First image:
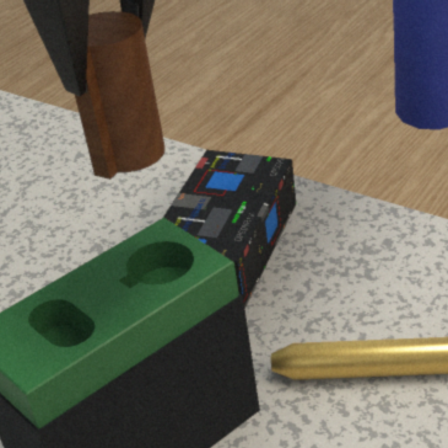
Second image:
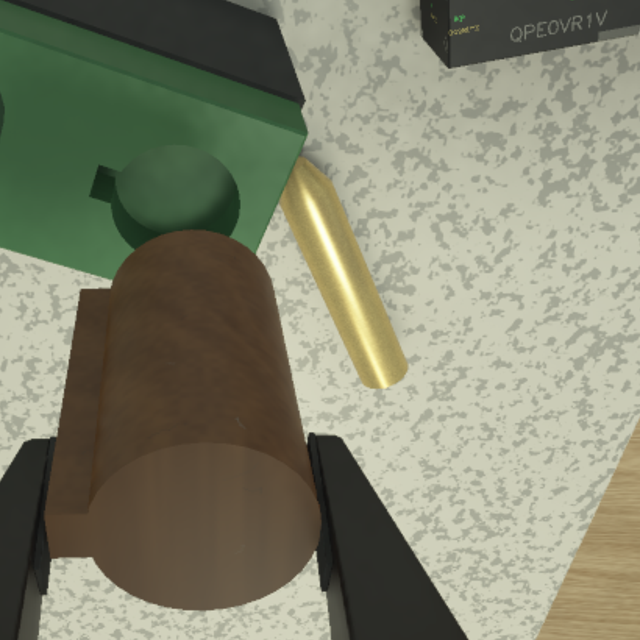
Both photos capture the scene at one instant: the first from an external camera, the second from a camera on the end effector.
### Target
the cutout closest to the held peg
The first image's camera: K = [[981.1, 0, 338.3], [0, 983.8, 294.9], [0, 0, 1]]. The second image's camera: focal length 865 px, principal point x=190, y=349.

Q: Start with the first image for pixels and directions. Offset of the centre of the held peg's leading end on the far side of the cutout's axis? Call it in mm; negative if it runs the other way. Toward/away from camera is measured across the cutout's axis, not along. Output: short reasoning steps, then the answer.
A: The first image: leading end at x=129, y=152, cutout at x=160, y=262
The second image: leading end at x=192, y=305, cutout at x=175, y=206
Let g be the gap along the axis, d the offset away from the first image's camera, and s the offset to the right in the first image
s ≈ -3.2 mm
In the first image it looks 55.9 mm out along the axis: 0.79 g + 0.62 d = 55.9
In the second image it looks 20.6 mm out along the axis: 0.42 g - 0.61 d + 0.67 s = 20.6
Solving: g = 64.9 mm, d = 7.4 mm
Final answer: 7.4

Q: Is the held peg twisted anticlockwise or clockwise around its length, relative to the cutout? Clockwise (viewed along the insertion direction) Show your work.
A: Across its leading end, its midline runs from x=100, y=146 to x=159, y=159
Matched to the cutout, that would run from x=109, y=140 to x=151, y=165
So it's rolled about 20° anticlockwise
Final answer: anticlockwise

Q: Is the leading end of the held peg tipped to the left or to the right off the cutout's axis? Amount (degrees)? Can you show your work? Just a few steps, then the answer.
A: Leading end at x=129, y=152
50 mm back along its center line: x=109, y=60
If it were straight, that would be at x=109, y=61
The difference has a component of 0.6 px to the right
At about 2.2 px/mm, that's 0.6 / 2.2 = 0.3 mm
Its tail end leans asin(0.3 / 50) = 0° that way
Final answer: 0 deg
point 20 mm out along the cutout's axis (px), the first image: x=153, y=232
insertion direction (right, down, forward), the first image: [0.05, 0.75, 0.66]
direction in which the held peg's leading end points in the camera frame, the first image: [0.05, 0.76, 0.65]
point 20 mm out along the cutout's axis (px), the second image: x=175, y=239
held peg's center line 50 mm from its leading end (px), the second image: x=199, y=462
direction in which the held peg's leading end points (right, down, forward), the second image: [-0.02, -0.56, 0.83]
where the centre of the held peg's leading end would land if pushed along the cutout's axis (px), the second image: x=189, y=181
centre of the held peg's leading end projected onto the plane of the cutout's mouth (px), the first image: x=152, y=254

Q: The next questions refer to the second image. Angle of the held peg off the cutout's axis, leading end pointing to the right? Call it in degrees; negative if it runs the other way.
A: -1
